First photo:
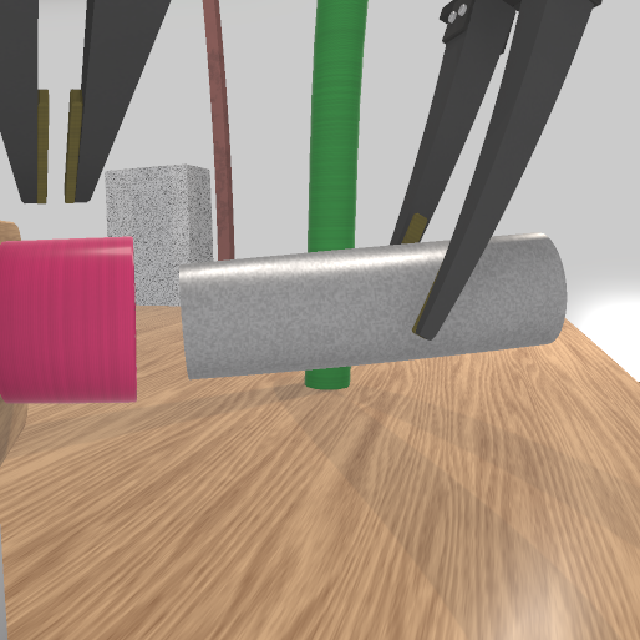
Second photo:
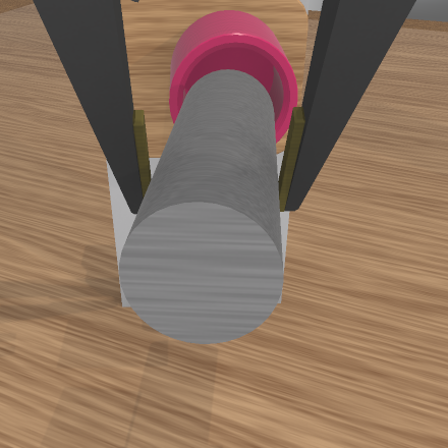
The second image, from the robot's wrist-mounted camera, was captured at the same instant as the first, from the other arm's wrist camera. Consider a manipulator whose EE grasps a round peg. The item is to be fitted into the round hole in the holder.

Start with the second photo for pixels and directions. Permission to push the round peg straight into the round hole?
No. Tilt the round peg's rear end 6° right and 5° away from the camera, pivoting on its leading end. Shift the round peg 0.30 cm right. Then slide it straight in.
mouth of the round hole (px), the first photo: (135, 319)
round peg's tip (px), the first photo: (185, 322)
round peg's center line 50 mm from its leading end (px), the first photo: (368, 305)
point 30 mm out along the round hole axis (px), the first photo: (244, 316)
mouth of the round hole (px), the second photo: (233, 102)
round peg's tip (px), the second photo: (227, 117)
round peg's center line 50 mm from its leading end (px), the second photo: (218, 173)
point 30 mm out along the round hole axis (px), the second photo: (240, 135)
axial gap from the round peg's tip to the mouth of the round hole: 1.34 cm
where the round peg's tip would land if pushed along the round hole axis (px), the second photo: (225, 104)
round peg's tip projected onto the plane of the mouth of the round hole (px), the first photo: (135, 323)
